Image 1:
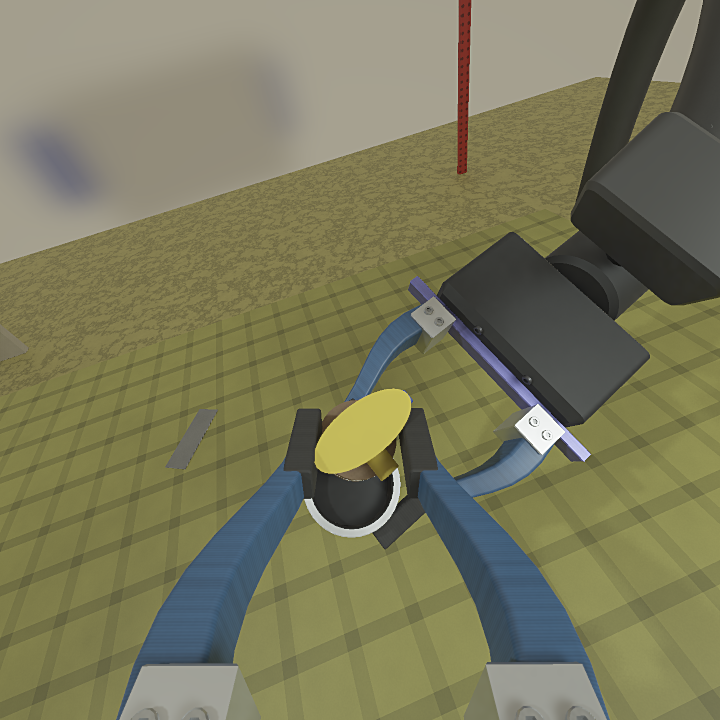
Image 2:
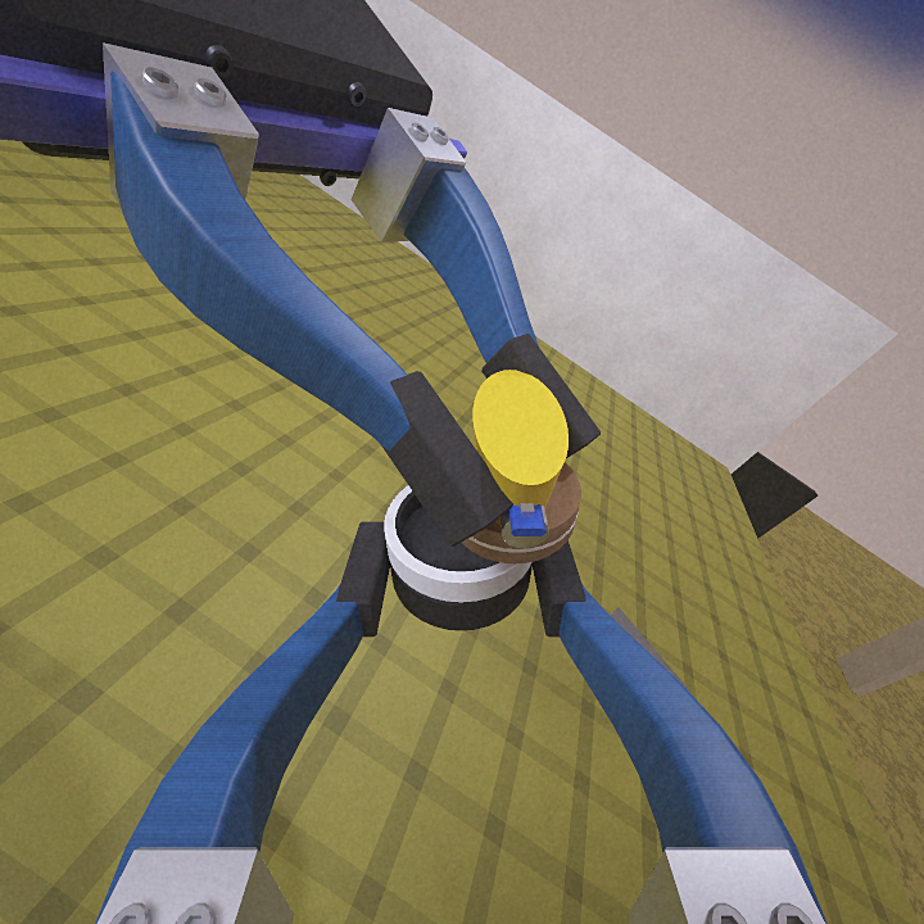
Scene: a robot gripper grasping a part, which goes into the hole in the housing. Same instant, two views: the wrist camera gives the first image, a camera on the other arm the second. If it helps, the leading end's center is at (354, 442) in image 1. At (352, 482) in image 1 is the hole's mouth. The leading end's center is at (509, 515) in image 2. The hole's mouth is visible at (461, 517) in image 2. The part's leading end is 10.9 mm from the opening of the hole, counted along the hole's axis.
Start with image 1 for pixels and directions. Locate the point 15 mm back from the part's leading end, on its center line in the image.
(359, 436)
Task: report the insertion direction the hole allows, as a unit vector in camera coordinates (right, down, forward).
[-0.13, 0.39, 0.91]
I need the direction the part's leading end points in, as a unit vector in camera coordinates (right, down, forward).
[-0.14, 0.39, 0.91]
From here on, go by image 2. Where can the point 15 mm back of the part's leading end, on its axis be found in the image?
(513, 469)
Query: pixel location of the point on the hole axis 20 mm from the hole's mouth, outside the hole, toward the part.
(461, 463)
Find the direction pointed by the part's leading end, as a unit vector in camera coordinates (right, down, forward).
[0.01, 0.77, 0.63]
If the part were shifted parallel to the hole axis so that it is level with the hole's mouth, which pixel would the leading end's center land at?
(506, 543)
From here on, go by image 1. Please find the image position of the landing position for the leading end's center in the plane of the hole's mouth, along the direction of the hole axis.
(351, 446)
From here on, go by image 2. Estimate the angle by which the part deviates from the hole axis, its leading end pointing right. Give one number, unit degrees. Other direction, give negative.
0
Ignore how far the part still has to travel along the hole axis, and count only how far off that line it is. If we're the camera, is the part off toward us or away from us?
toward us
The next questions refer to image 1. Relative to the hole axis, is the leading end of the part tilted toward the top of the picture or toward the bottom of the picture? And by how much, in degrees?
0°
